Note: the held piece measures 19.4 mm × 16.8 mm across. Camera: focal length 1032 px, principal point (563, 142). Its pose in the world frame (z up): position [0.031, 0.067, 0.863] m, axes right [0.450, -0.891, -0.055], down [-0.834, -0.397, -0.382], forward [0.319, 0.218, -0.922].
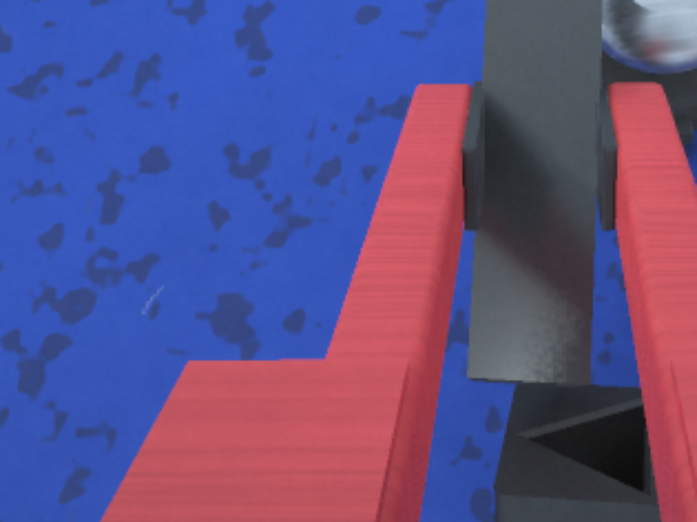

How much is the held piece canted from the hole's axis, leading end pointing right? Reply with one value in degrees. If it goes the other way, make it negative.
-1

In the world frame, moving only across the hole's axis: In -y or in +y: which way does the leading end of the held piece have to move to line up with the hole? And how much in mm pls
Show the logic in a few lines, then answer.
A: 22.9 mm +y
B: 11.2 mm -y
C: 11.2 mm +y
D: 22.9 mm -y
Move right ≈ 10.4 mm, along [0.44, -0.90, -0.05]
Move away from the camera ≈ -5.3 mm, along [0.62, 0.34, -0.71]
y: 10.4 × -0.9 + -5.3 × 0.34 = -11.2 mm
Answer: B

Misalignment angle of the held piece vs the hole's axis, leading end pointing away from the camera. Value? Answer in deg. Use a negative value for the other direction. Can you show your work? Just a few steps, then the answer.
If it were straight, the held piece would be seen about 55° from end-on
It's seen about 85° from end-on
Its back end leans 85 - 55 = 30° away from the camera, so its leading end points toward the camera
Answer: -30

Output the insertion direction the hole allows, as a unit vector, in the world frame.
[-0.66, -0.28, -0.70]

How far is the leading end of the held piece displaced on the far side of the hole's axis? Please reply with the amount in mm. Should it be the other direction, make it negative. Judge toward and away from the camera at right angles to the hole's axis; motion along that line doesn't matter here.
5.3

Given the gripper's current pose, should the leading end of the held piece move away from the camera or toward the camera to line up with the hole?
toward

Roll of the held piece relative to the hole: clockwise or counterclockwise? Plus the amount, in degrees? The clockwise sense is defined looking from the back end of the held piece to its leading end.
counterclockwise, 18°

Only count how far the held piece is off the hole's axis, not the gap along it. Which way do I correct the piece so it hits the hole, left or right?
right

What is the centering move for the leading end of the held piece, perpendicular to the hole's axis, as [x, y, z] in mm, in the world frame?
[1.3, -11.2, 3.2]

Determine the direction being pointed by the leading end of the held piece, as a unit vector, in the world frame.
[-0.89, -0.39, -0.24]

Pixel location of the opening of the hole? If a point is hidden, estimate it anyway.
(605, 439)

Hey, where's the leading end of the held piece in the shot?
(538, 382)

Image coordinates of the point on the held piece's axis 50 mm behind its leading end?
(551, 67)

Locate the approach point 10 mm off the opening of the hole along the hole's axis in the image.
(607, 384)

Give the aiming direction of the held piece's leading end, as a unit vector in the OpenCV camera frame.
[-0.04, 0.99, -0.15]

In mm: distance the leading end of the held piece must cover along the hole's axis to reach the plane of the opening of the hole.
6.4 mm

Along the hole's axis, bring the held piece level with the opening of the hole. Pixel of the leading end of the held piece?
(538, 416)
